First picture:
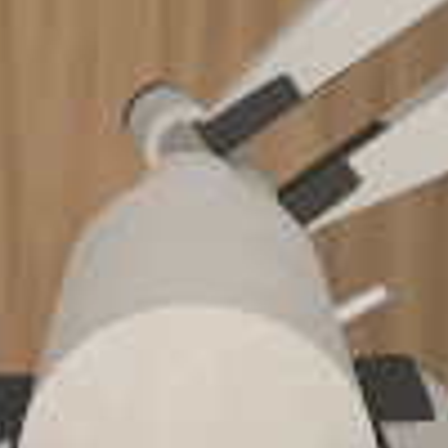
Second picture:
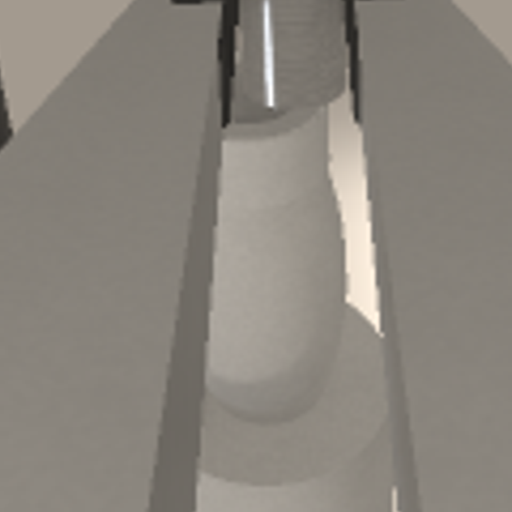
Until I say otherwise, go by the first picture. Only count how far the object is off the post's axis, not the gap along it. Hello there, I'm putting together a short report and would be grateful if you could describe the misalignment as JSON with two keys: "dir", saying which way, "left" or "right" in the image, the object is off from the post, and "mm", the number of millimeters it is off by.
{"dir": "left", "mm": 8.2}

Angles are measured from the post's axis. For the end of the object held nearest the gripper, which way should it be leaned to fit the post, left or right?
right

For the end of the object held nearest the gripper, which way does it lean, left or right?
left

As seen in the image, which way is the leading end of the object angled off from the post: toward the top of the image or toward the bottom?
top

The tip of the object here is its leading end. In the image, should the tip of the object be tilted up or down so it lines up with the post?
down

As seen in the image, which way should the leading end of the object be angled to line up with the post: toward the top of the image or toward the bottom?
bottom
